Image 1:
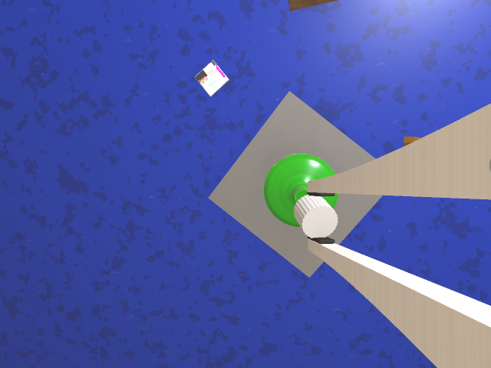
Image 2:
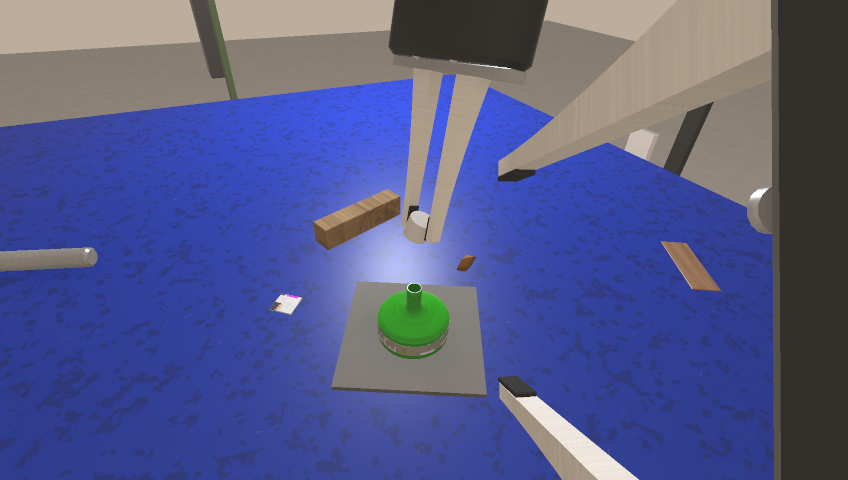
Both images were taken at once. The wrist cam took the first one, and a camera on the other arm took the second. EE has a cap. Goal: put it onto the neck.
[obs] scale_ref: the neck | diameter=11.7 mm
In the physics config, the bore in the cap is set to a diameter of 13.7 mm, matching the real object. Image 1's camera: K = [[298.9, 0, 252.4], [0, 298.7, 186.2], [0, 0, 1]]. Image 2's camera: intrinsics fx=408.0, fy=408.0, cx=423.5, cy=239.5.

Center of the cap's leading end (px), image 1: (310, 209)
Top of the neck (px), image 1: (303, 197)
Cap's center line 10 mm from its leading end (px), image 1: (316, 218)
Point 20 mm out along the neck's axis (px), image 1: (305, 203)
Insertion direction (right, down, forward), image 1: [0.11, -0.13, 0.99]
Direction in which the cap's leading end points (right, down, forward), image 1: [-0.14, -0.36, 0.92]
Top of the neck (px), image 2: (414, 287)
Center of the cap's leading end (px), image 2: (415, 235)
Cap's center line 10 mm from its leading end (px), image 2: (420, 224)
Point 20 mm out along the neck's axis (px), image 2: (415, 267)
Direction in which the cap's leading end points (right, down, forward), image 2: [-0.37, 0.72, 0.59]
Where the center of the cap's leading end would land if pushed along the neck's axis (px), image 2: (413, 285)
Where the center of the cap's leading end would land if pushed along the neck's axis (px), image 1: (304, 194)
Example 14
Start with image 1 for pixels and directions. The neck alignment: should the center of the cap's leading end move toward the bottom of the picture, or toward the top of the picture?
Down
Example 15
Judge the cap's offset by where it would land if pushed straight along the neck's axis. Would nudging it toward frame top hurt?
Yes
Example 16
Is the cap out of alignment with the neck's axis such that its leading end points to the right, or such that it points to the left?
Left
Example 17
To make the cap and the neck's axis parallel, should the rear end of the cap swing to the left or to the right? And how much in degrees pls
Left, 14 deg
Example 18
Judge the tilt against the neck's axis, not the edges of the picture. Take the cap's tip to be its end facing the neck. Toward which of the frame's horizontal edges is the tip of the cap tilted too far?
Toward the top edge
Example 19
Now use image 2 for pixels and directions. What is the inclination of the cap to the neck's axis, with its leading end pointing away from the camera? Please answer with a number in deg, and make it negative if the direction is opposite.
+3
